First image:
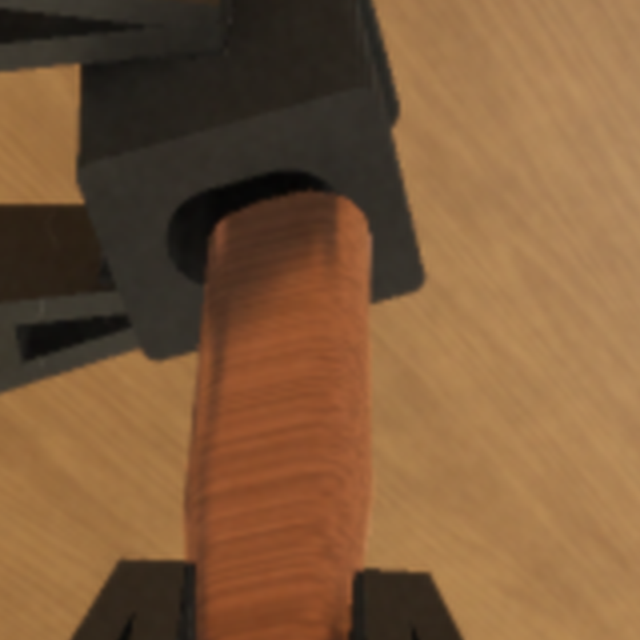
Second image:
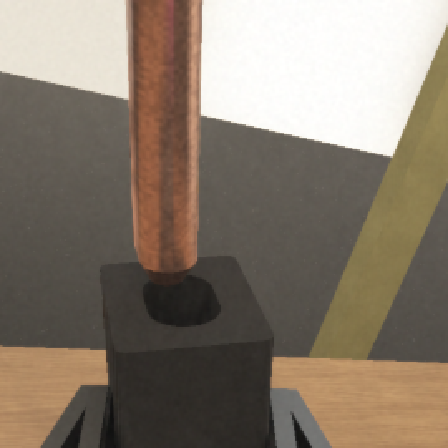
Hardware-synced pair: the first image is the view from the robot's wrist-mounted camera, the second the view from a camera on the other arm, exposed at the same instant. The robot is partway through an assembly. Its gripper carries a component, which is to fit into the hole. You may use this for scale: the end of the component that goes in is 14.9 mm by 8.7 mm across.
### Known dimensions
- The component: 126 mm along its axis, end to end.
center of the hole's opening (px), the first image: (255, 230)
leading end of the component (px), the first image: (289, 220)
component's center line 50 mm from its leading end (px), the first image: (274, 570)
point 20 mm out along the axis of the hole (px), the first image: (266, 343)
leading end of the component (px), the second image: (164, 270)
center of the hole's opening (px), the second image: (180, 299)
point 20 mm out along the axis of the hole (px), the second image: (178, 170)
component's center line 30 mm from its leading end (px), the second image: (163, 70)
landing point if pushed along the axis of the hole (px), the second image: (165, 289)
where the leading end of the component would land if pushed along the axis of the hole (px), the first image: (287, 203)
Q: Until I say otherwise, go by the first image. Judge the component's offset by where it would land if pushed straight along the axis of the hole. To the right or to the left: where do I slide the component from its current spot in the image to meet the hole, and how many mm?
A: To the left, 3.3 mm
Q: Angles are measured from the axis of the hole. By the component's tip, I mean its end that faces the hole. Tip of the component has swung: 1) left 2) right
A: 2
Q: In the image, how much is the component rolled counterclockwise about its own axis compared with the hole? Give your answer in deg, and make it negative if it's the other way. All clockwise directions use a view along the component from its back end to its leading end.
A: 1
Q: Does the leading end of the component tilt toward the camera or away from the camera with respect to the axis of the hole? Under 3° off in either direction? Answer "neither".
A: neither
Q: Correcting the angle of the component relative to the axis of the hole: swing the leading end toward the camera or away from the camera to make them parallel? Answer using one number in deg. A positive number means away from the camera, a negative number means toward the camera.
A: 1
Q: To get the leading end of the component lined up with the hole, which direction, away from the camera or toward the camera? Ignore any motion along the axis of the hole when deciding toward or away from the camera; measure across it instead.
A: away
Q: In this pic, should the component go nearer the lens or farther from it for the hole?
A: Farther
